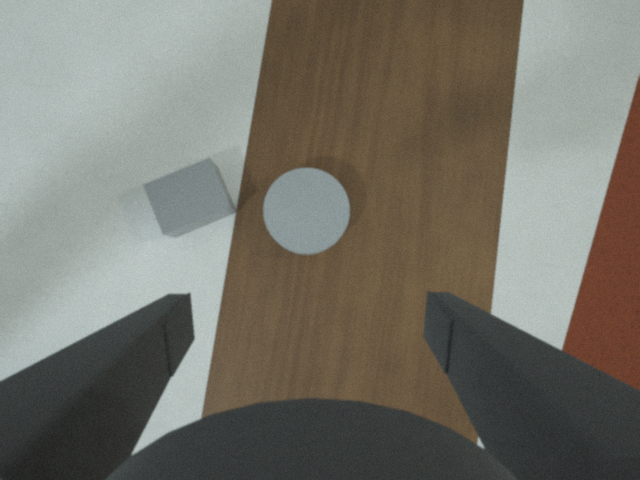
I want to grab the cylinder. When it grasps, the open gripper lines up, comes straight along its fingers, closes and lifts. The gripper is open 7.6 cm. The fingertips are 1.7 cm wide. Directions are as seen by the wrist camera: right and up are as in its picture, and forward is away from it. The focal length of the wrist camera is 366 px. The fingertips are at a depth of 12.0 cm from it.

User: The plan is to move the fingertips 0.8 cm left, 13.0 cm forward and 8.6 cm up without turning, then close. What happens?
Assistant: The fingers miss it, and close on air.
